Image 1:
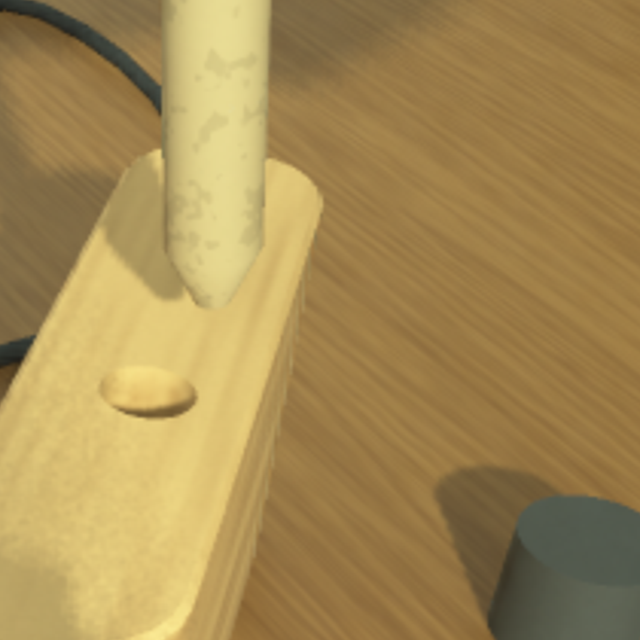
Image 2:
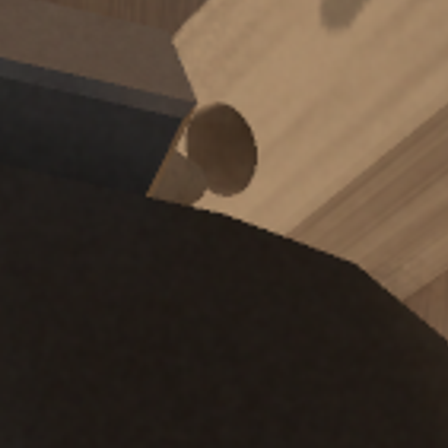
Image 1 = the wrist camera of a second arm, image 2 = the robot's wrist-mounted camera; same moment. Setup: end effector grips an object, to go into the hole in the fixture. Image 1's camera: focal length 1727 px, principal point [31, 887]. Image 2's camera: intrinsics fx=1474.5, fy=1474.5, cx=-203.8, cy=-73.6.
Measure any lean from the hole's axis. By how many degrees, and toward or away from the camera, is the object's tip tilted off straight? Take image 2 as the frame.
5 degrees, toward the camera.
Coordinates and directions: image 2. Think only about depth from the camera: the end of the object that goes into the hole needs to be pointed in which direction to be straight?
Away from the camera
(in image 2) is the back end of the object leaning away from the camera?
yes
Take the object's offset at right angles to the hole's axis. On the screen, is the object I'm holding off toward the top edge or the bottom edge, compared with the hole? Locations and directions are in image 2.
bottom
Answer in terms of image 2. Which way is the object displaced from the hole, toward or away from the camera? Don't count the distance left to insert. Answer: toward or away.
toward
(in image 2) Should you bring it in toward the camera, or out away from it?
Out away from it
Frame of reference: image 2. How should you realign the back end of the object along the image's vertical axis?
Tilt it down
